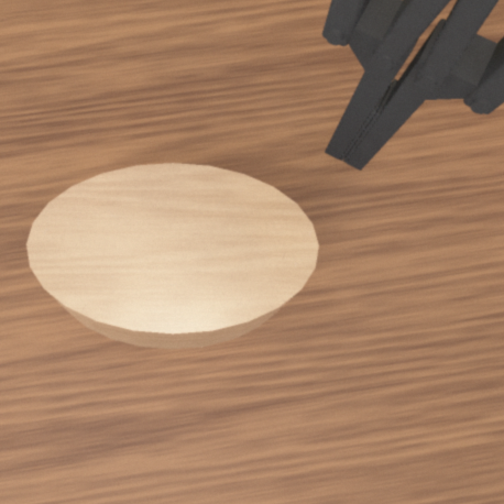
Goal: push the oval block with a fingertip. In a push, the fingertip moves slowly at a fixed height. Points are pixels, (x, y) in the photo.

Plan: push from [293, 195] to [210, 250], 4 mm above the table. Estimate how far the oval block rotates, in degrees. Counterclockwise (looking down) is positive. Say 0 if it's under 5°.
0
